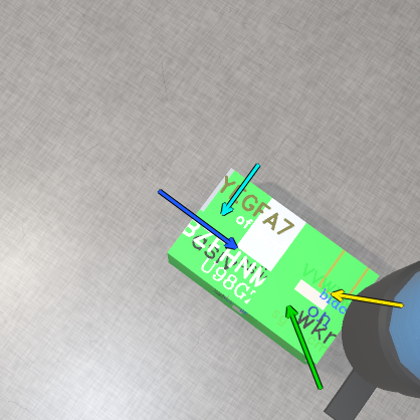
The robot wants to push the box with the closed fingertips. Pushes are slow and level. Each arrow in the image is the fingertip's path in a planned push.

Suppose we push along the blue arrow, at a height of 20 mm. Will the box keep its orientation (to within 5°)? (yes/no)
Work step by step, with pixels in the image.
The push goes from (159, 191) to (235, 247).
In the image, it goes mostly right.
The center of mass is at (268, 268).
The push's line passes through the center of mass.
Pushing right, through the center of mass, slides it with almost no turn.
Answer: yes
